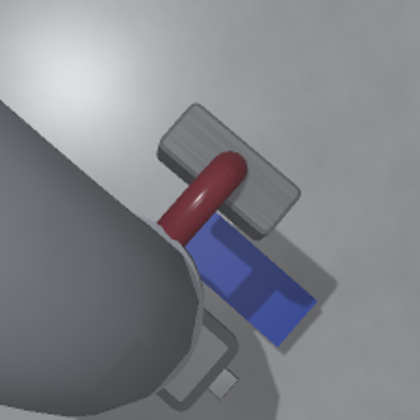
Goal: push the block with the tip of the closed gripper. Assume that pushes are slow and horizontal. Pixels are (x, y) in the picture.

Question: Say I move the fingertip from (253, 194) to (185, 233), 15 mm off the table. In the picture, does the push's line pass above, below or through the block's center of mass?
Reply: Above it

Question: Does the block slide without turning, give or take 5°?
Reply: No.
